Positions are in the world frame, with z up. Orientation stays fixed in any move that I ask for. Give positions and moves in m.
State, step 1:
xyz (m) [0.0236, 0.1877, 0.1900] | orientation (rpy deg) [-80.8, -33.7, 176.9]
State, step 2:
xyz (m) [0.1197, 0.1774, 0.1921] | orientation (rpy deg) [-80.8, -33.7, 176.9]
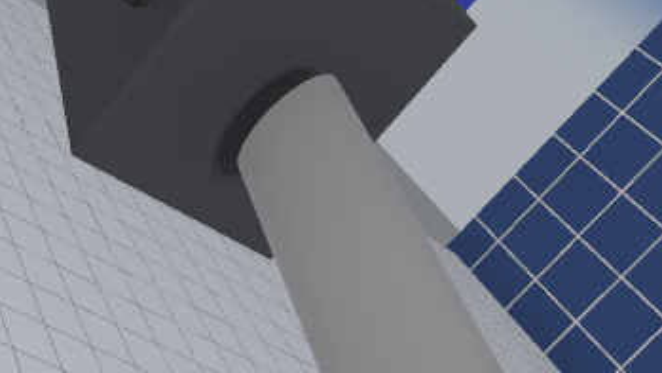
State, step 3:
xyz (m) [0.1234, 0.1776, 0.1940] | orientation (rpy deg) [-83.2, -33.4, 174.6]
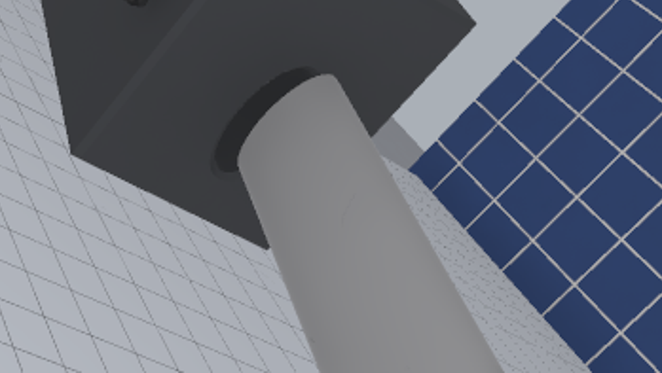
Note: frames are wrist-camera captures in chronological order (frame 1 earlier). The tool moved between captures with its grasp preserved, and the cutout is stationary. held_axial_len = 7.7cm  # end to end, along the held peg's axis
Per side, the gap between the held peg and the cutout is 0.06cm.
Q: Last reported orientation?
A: [-83.2, -33.4, 174.6]
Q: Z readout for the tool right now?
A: 0.1940 m
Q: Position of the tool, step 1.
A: [0.0236, 0.1877, 0.1900]
